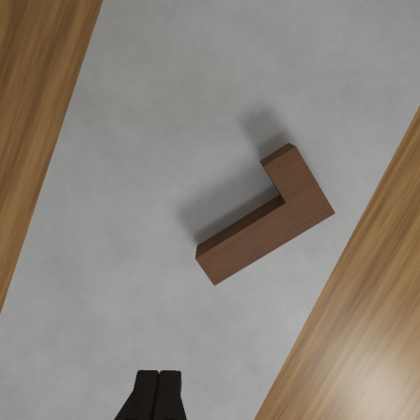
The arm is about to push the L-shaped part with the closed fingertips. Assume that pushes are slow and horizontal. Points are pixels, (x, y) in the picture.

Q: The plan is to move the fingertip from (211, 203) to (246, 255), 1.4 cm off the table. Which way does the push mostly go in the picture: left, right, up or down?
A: down

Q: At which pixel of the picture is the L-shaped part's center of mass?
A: (267, 217)

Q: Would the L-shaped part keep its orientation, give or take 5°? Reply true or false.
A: false
